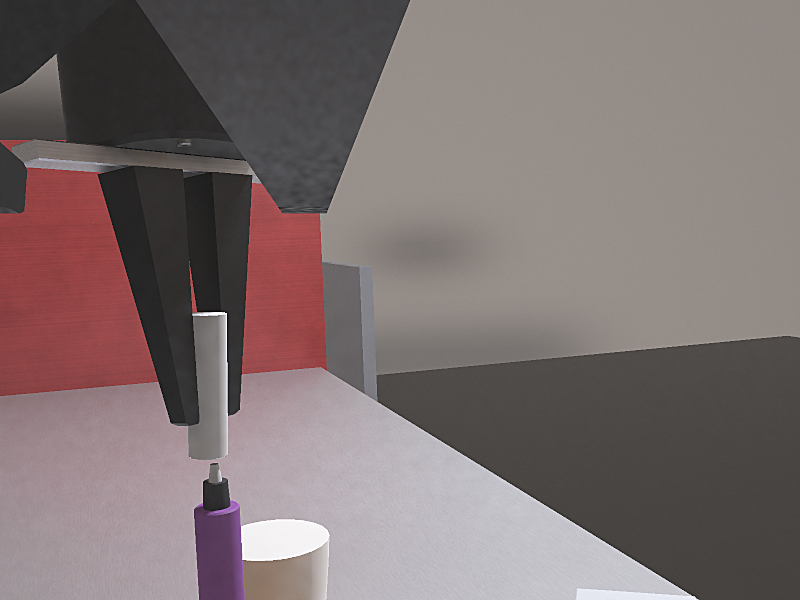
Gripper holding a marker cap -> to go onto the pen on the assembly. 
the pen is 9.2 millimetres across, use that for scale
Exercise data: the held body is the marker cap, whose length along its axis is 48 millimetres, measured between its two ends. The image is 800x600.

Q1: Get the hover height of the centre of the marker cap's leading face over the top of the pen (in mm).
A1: 3.0 mm

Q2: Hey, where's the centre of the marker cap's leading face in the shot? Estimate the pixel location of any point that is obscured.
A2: (208, 455)

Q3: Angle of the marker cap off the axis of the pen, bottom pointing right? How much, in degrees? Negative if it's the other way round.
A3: -3

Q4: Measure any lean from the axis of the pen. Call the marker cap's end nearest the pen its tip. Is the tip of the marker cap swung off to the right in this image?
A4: No.

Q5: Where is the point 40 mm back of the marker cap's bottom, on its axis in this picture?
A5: (206, 337)

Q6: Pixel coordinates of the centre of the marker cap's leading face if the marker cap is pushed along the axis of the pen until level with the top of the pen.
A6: (208, 464)

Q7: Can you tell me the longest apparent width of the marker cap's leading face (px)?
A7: 40 px

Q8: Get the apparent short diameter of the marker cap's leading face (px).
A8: 10 px

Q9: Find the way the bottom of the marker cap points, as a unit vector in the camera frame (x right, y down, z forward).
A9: [-0.01, 1.00, 0.09]

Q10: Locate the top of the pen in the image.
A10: (214, 464)
